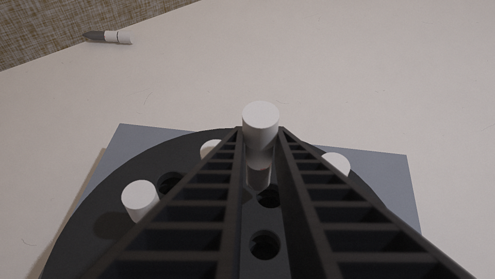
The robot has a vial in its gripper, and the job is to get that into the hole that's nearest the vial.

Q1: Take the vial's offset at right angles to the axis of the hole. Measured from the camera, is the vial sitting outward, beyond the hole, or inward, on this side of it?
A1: Inward
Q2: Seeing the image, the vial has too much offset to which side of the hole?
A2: The left
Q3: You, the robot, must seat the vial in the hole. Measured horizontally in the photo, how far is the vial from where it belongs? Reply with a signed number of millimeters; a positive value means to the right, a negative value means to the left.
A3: -7 mm
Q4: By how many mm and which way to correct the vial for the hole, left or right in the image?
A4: 7 mm right
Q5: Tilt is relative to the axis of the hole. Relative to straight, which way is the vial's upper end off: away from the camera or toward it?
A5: Its upper end is off toward the camera.
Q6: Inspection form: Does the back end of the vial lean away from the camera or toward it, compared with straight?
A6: The back end leans 1.9° toward the camera.
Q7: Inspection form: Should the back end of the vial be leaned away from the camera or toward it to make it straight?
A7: The back end should be leaned 1.9° away from the camera.
